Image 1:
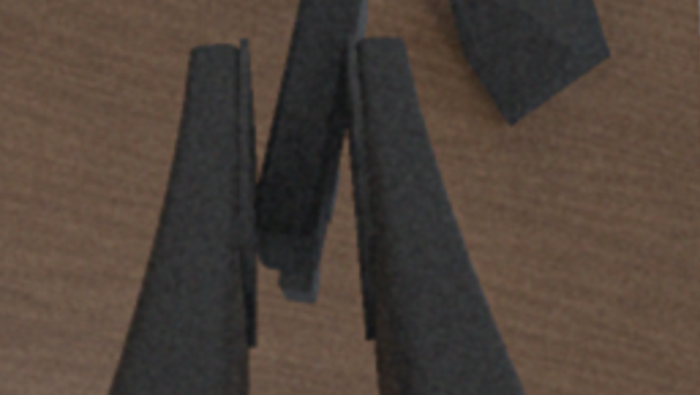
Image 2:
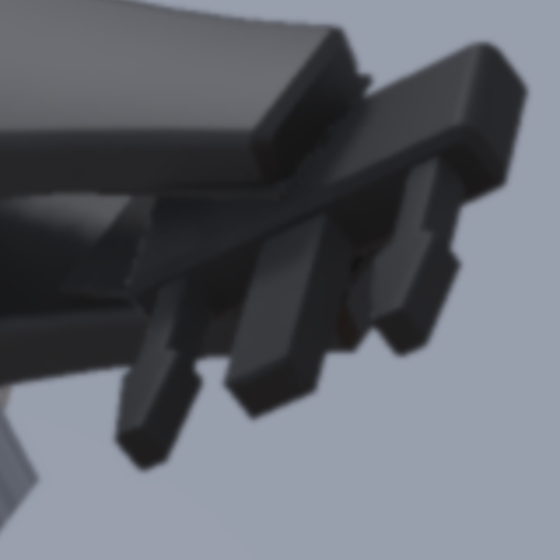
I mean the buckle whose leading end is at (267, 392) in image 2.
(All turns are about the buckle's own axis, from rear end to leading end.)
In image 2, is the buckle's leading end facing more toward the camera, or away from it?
Toward
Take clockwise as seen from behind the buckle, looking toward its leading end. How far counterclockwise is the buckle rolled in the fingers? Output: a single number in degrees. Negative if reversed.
-13
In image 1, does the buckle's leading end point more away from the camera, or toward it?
Away
